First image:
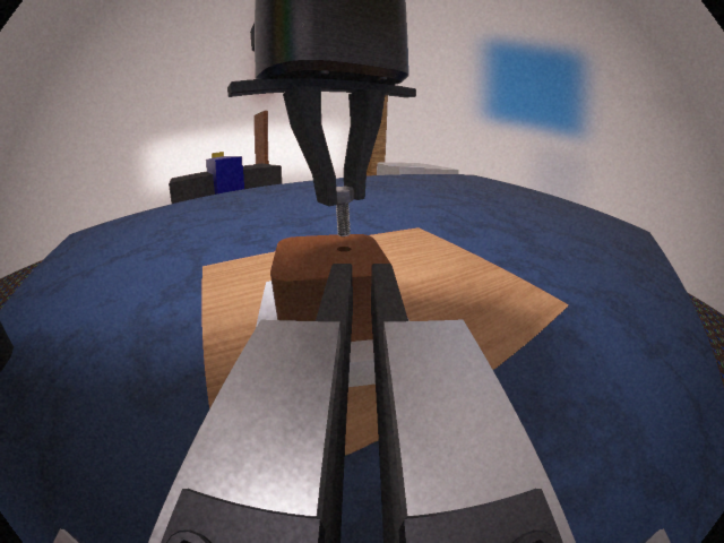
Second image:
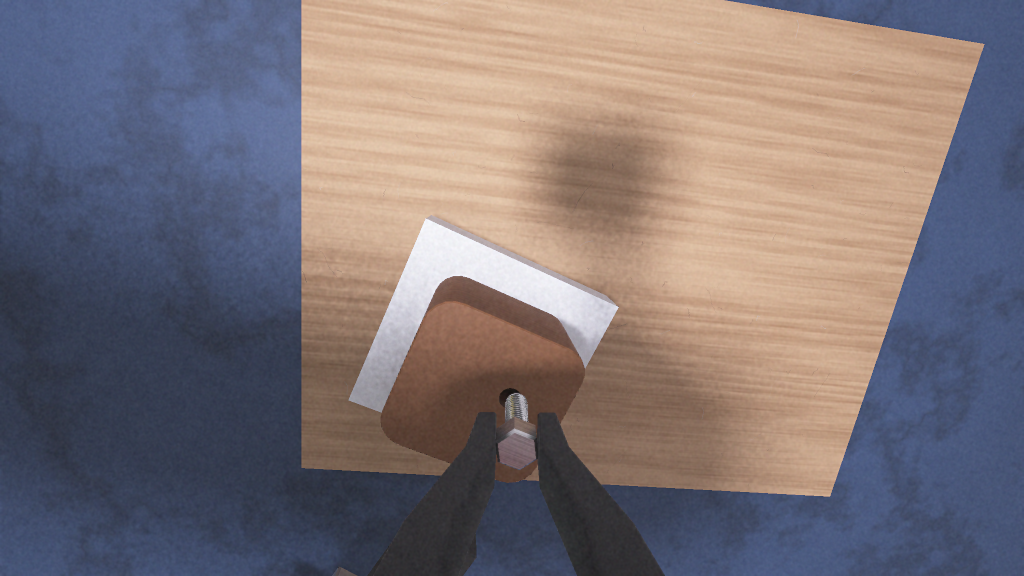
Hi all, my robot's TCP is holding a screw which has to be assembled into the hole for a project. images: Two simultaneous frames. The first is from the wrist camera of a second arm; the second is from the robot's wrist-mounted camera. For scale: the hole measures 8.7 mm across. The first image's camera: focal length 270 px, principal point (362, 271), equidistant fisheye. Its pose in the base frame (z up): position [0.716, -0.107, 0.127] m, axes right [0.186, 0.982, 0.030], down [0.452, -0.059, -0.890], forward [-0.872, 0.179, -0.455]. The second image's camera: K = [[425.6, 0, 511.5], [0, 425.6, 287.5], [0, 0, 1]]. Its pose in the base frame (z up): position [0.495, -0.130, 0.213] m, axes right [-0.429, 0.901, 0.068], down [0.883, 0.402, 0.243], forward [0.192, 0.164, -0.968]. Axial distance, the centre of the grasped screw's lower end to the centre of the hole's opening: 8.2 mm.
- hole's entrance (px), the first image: (344, 249)
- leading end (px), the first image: (344, 234)
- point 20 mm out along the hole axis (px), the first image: (344, 217)
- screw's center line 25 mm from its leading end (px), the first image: (341, 194)
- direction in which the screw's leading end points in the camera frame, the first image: [0.03, 0.87, 0.49]
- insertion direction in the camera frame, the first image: [-0.03, 0.89, 0.45]
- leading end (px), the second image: (516, 402)
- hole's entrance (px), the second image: (510, 398)
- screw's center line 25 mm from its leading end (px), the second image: (516, 443)
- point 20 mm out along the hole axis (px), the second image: (513, 427)
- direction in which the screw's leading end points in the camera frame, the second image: [0.00, -0.25, 0.97]
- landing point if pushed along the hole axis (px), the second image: (514, 391)
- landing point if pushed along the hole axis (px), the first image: (344, 246)
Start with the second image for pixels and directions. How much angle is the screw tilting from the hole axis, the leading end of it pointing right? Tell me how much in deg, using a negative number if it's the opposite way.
4
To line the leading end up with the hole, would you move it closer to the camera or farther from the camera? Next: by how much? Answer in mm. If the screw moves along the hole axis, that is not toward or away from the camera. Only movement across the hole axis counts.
farther, 2.6 mm
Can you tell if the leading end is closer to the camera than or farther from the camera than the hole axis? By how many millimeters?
closer, 2.6 mm
